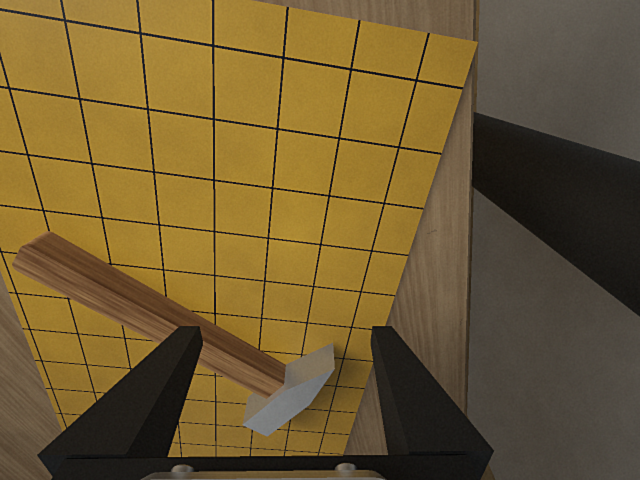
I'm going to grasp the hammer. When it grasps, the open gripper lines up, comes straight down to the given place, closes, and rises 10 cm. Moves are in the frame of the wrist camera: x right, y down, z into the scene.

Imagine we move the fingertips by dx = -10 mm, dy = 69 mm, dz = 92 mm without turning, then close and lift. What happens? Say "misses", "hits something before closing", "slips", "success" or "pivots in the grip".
success

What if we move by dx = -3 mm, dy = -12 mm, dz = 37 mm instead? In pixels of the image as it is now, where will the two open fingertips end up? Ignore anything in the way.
[221, 287] and [352, 287]

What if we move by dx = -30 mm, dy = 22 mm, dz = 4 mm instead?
[126, 388] and [291, 387]
